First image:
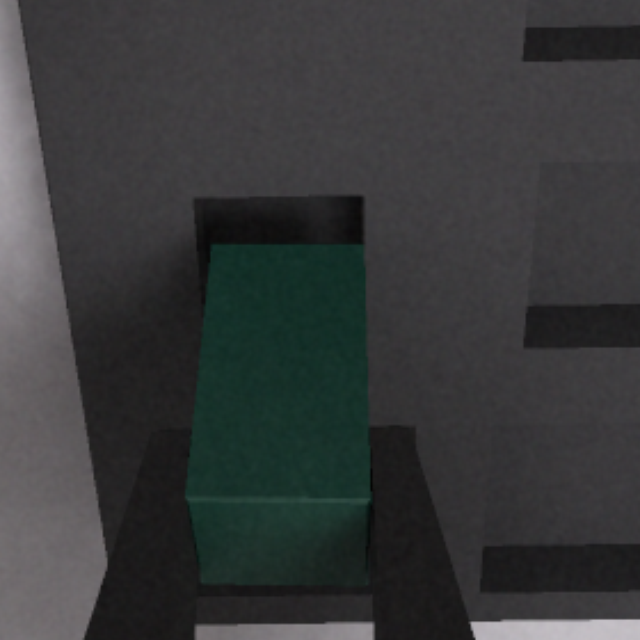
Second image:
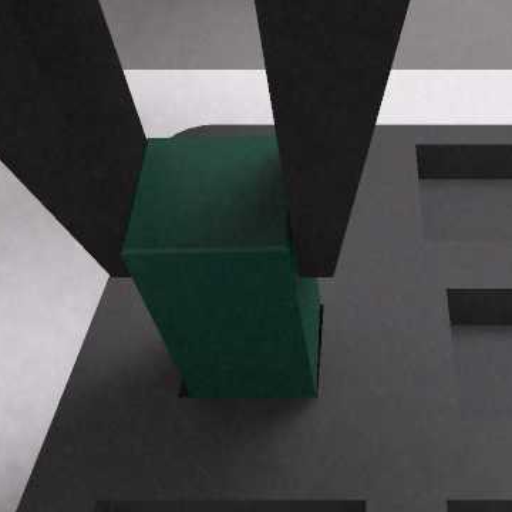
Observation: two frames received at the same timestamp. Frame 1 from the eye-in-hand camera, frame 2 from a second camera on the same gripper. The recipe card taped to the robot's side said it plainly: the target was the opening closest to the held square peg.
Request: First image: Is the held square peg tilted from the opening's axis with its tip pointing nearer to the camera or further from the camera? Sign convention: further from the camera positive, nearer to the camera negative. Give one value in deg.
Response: -12
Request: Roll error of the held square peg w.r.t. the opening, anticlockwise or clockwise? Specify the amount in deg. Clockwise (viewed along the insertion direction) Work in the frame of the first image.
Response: 0°
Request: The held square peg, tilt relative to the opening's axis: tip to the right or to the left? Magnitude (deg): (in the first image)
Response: Right, 1°
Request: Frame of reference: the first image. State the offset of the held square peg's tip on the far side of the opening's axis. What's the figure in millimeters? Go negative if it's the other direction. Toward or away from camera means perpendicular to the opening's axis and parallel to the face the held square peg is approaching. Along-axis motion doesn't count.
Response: +1.8
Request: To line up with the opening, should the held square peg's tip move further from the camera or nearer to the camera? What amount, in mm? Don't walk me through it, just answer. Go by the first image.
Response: Nearer, 1.8 mm
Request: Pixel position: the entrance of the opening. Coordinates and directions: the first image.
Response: [281, 264]
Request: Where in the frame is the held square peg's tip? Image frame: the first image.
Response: [290, 289]
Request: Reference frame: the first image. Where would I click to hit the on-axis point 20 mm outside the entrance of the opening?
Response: [277, 397]
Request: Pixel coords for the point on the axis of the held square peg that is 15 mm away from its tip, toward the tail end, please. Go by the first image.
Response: [286, 410]
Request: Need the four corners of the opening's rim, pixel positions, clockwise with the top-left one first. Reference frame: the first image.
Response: [192, 198], [364, 194], [363, 327], [203, 330]
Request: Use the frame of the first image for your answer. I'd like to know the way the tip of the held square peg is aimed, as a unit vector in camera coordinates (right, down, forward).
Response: [0.02, -0.66, 0.75]
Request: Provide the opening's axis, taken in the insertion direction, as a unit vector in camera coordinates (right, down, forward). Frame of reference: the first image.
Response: [0.00, -0.49, 0.87]
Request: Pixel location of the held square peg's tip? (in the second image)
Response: [259, 347]
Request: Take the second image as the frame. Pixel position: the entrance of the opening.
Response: [255, 348]
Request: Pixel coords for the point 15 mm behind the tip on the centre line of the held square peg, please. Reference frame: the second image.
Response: [238, 277]
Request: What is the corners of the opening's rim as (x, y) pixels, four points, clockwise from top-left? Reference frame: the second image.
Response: [200, 304], [323, 304], [317, 397], [177, 397]
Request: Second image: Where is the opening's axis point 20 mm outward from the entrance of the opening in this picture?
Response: [235, 226]
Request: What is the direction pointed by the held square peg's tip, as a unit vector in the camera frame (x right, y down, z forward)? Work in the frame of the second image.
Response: [0.03, 0.52, 0.85]
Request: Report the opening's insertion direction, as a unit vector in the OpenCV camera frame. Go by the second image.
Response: [0.00, 0.69, 0.73]
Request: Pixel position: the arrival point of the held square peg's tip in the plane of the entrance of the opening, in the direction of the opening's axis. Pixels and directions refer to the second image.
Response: [260, 357]
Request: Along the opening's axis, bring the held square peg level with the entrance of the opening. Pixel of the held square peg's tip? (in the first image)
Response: [290, 278]
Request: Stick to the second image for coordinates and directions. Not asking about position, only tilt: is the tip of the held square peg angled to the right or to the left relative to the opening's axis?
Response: Right
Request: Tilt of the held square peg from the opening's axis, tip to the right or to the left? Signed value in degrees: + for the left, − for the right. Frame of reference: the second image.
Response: -4
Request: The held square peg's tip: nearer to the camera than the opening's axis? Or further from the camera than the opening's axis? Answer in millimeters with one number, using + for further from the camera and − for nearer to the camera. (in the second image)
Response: -2.1
